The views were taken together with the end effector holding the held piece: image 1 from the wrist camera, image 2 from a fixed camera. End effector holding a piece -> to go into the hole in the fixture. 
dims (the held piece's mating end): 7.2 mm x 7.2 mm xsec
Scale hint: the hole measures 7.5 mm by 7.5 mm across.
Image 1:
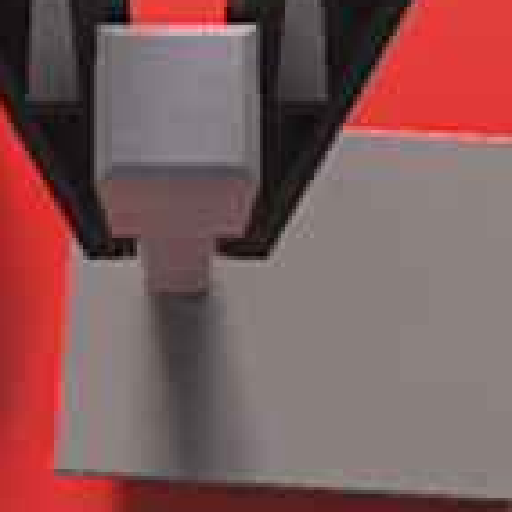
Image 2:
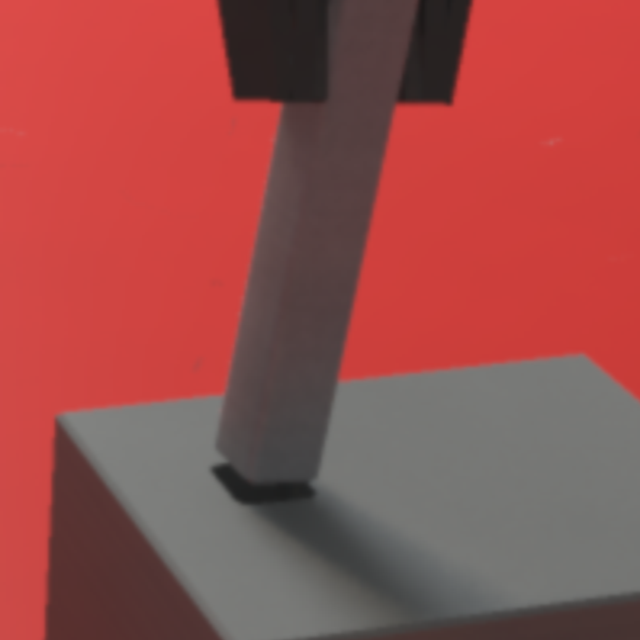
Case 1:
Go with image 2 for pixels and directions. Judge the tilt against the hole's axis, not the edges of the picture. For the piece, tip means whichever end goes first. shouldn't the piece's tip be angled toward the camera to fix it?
no

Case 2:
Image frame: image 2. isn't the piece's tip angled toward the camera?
yes

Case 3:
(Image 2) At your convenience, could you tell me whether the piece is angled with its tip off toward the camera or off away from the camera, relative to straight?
Toward

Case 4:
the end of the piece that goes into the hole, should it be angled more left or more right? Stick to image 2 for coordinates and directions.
right

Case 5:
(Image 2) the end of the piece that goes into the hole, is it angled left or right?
left

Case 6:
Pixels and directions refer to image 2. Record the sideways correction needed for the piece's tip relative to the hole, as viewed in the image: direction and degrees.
Right, 7°
